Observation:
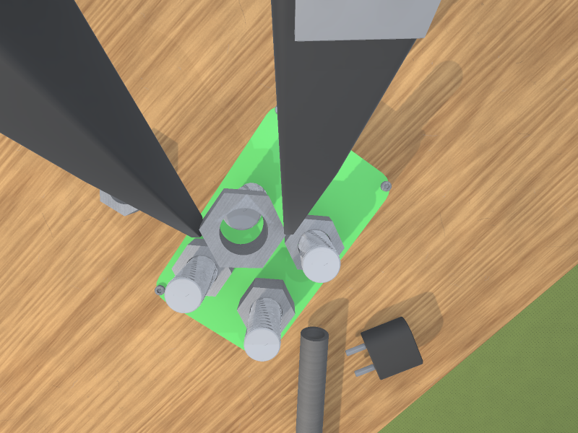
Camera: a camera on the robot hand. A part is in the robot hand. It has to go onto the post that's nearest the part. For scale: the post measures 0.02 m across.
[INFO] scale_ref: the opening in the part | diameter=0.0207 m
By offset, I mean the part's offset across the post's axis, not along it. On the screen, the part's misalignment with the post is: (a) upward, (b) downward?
(b) downward

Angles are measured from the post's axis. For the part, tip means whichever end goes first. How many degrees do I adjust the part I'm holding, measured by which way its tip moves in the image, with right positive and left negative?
11°

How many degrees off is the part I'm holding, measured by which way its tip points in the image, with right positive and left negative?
-11°

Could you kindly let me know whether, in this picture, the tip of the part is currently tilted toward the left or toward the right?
The tip is tilted toward the left.
